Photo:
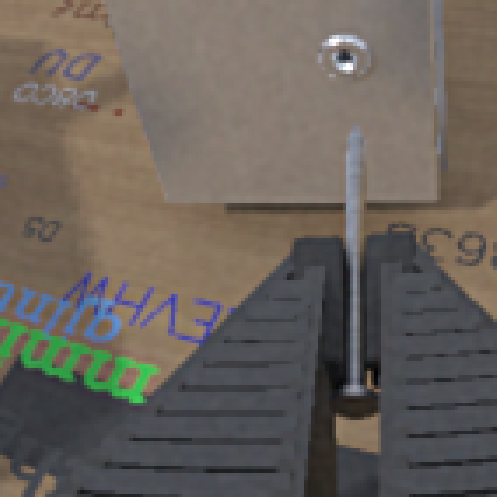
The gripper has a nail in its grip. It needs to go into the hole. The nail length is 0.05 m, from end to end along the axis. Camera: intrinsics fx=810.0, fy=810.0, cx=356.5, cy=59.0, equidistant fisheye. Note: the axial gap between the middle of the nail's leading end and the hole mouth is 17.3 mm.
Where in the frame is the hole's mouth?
(344, 59)
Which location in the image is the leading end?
(356, 124)
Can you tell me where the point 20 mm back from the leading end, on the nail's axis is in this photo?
(356, 217)
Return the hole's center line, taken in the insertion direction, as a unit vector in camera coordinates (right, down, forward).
[0.06, -0.58, 0.81]
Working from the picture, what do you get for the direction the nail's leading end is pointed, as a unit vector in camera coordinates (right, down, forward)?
[0.00, -0.57, 0.82]
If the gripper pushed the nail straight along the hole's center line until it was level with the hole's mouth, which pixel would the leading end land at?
(362, 60)
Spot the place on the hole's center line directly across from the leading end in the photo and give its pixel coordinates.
(336, 124)
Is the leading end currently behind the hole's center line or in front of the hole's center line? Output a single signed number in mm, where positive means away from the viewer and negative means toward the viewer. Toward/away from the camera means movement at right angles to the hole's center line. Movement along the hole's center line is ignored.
-0.4
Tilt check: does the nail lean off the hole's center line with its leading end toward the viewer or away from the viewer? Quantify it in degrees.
1° away
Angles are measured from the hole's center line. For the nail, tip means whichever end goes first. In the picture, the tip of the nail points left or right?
left
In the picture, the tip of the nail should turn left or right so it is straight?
right
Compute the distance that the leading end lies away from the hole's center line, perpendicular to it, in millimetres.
3.1
